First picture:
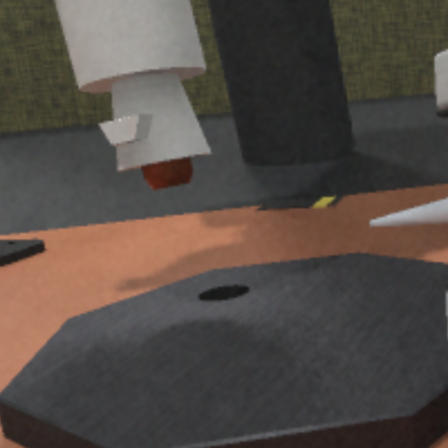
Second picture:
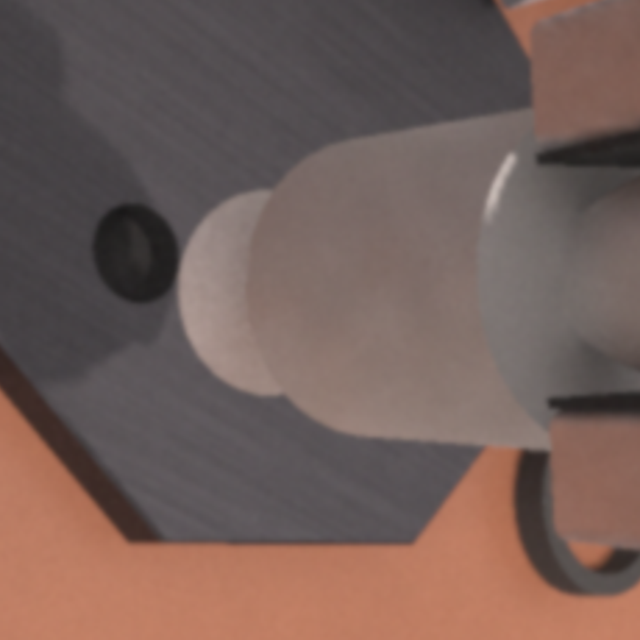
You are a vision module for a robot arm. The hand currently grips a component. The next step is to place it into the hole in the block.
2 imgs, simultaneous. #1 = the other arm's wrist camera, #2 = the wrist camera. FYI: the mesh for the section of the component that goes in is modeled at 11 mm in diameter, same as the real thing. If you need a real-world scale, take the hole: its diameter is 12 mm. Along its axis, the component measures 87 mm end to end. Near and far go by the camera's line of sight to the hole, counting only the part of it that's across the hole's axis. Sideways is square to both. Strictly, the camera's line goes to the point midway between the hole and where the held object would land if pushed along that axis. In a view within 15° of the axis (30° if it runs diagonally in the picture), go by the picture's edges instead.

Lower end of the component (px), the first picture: (172, 186)
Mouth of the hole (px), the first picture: (224, 292)
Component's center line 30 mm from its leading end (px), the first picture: (138, 56)
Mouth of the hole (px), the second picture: (137, 253)
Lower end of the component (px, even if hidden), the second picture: (242, 294)
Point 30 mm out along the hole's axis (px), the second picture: (297, 215)
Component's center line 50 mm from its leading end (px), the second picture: (551, 279)
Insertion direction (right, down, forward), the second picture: [-0.73, 0.08, 0.68]
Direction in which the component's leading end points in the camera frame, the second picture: [-0.64, -0.02, 0.77]
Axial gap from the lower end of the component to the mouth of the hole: 26.0 mm
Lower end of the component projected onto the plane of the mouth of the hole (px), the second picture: (105, 320)
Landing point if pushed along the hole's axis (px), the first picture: (189, 292)

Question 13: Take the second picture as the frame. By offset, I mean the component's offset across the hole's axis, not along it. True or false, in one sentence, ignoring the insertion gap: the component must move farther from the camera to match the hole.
True, it must move farther from the camera.

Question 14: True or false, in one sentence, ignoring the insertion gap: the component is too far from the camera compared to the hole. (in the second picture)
False, it is not too far from the camera.

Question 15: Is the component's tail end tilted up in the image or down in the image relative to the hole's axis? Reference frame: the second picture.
Down

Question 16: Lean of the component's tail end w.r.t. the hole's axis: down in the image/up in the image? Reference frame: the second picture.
Down

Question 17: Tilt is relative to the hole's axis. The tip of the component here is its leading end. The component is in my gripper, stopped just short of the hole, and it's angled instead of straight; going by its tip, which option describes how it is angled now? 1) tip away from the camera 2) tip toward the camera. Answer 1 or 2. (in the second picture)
1

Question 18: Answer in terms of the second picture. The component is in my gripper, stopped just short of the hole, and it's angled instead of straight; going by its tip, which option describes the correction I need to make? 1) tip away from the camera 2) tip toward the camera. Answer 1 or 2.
2
